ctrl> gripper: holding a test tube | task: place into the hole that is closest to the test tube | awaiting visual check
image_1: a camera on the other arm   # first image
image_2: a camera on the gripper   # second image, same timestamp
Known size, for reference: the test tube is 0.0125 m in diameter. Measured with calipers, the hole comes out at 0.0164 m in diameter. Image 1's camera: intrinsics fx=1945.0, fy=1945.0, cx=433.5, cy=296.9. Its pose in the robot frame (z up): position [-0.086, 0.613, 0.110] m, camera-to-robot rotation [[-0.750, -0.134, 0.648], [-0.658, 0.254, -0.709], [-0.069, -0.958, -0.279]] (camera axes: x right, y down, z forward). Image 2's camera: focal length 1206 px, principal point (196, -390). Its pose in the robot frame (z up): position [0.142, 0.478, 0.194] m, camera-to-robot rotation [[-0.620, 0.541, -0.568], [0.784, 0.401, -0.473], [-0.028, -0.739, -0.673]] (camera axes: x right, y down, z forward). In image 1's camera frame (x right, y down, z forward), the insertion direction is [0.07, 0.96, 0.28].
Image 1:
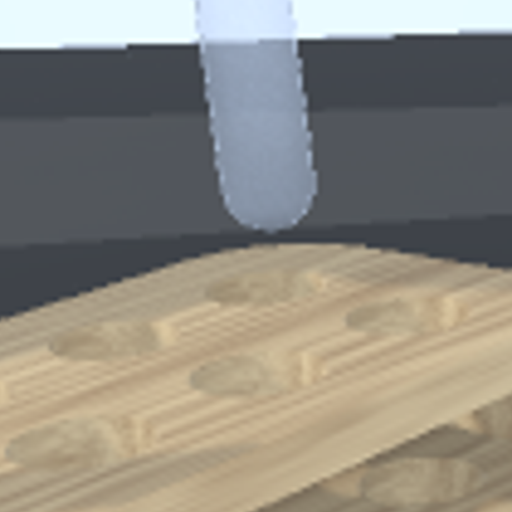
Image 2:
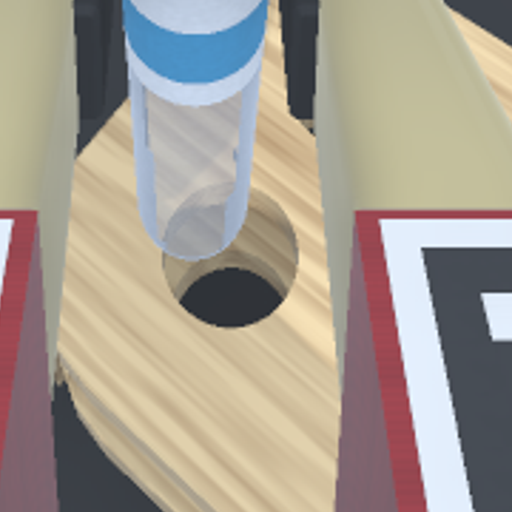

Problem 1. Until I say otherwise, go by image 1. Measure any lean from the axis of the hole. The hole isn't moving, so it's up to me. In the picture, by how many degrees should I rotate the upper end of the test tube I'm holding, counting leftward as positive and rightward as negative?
-2°
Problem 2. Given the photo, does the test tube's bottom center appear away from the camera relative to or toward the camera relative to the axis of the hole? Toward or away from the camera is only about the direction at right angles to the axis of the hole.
Away
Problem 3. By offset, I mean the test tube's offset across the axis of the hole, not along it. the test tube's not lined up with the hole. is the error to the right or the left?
to the right
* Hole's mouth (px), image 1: (264, 287)
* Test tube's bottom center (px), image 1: (274, 227)
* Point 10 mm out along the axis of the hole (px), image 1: (257, 215)
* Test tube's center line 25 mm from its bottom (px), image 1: (248, 44)
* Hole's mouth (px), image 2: (229, 252)
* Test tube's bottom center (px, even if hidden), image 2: (192, 217)
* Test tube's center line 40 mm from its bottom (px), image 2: (194, 61)
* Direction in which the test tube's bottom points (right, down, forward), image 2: [-0.01, 0.71, 0.70]
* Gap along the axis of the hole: 7 mm
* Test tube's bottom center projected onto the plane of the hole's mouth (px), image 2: (194, 240)
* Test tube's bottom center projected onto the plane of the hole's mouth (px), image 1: (278, 278)
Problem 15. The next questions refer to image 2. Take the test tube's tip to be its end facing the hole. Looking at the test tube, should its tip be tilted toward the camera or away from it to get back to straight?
toward
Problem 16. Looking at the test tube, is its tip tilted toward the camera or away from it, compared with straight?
away
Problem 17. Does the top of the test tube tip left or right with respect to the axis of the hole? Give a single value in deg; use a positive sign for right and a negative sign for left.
+2
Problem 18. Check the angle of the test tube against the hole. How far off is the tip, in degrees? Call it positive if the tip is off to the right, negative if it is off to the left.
-2°
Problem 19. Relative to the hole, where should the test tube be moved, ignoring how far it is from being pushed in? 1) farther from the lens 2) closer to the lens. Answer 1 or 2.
2
